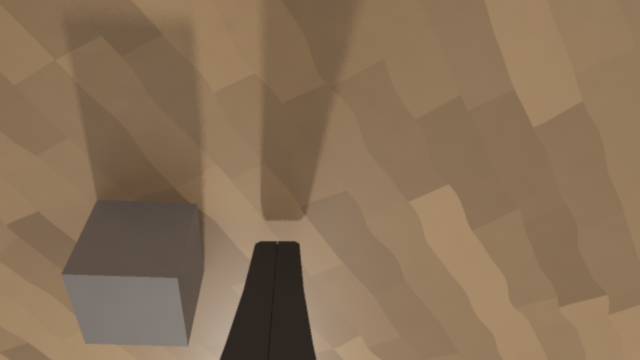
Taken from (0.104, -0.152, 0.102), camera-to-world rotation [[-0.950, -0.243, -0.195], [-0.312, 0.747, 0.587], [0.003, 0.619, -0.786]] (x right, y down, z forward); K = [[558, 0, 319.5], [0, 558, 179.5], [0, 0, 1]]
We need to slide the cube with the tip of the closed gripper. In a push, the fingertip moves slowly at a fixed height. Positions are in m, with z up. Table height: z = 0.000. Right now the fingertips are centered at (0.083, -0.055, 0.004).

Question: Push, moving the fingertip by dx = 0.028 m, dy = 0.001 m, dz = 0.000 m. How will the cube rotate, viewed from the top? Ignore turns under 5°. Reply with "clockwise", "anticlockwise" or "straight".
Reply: anticlockwise

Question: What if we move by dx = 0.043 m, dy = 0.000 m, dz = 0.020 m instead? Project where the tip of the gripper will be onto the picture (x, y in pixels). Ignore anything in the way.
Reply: (69, 274)
